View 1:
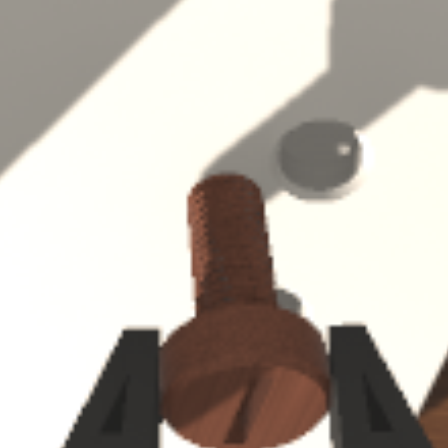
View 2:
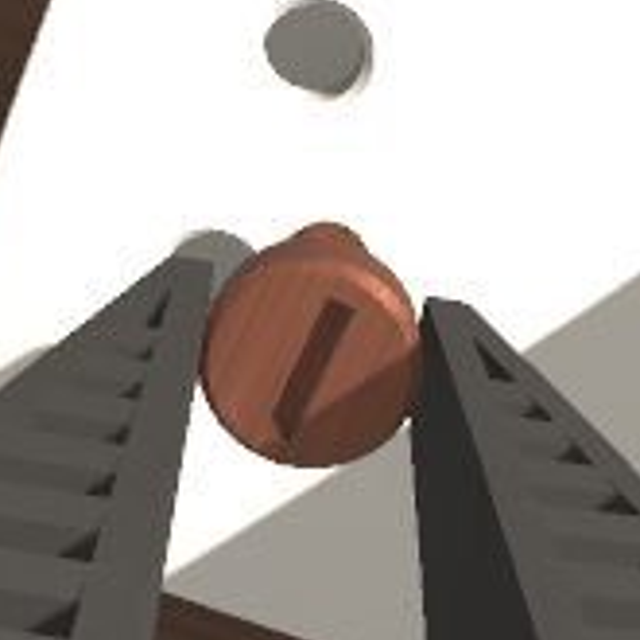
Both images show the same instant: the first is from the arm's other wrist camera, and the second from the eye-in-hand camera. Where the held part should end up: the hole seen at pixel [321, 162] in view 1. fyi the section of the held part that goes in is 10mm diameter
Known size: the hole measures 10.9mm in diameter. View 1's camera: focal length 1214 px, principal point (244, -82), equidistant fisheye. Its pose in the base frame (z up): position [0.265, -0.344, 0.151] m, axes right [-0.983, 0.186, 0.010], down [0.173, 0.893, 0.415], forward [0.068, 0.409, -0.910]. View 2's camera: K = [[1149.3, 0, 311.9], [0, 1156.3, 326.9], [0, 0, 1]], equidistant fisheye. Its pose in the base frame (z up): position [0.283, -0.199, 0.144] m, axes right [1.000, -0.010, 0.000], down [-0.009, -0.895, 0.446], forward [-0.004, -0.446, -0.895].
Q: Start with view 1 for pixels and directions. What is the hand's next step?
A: Swing the held part's rear end 4° left and 7° toward the camera, pivoting on its tip. Shift the held part 12.6 mm right and 4.4 mm toward the camera. Then slide it straight in.
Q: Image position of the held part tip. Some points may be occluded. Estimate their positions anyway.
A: (224, 198)
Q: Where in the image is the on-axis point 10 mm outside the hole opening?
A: (327, 210)
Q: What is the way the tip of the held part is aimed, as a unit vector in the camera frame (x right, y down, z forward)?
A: [-0.09, -0.52, 0.85]
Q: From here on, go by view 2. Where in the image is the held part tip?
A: (326, 262)
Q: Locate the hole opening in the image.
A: (210, 282)
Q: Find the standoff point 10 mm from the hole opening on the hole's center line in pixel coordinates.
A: (202, 322)
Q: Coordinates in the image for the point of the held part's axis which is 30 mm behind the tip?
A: (311, 355)
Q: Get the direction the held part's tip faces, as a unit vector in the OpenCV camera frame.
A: [0.05, -0.32, 0.95]
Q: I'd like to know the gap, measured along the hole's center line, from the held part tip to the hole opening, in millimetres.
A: 0.8 mm
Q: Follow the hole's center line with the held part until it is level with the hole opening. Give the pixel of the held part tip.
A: (326, 259)
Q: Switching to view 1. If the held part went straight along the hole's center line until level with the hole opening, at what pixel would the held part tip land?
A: (224, 194)
